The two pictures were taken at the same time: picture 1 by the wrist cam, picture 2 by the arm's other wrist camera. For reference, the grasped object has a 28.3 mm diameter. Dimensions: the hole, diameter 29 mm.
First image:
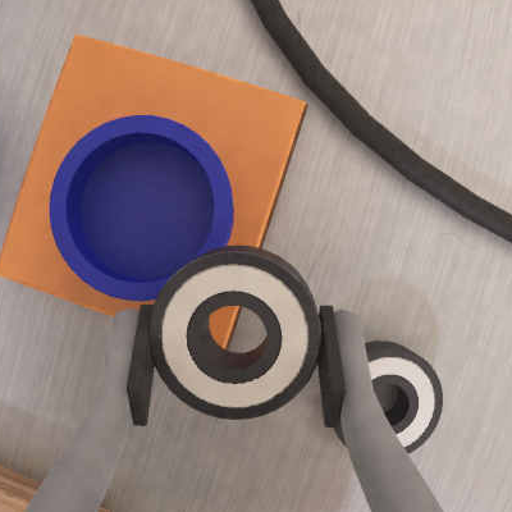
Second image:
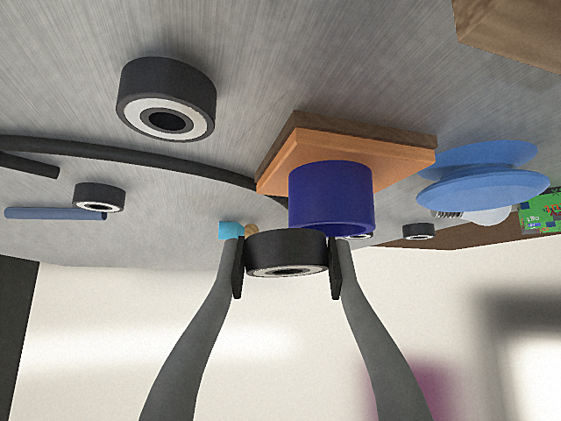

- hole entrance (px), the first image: (138, 207)
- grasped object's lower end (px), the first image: (238, 323)
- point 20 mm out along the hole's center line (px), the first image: (118, 199)
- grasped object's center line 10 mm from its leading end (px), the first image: (234, 336)
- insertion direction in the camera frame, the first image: [0.02, -0.01, 1.00]
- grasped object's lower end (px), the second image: (285, 239)
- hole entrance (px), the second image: (331, 230)
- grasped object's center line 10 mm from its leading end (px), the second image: (287, 267)
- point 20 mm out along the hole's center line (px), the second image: (332, 279)
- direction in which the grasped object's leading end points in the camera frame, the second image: [-0.06, -0.94, 0.33]
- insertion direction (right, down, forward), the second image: [0.01, -0.97, 0.25]
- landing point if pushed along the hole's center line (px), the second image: (285, 219)
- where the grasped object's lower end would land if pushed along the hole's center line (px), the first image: (238, 319)
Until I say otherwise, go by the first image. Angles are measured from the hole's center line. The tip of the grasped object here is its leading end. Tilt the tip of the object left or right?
Left
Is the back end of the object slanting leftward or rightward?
It slants leftward.
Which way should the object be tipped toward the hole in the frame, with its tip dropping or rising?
dropping
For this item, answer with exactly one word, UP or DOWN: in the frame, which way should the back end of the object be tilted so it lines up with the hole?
UP
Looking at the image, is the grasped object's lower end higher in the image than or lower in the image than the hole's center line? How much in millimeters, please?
21.4 mm lower
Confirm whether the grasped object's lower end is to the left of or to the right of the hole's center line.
right
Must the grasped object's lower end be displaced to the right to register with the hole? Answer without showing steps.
no
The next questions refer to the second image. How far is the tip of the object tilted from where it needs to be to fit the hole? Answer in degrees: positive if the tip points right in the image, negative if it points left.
-5°
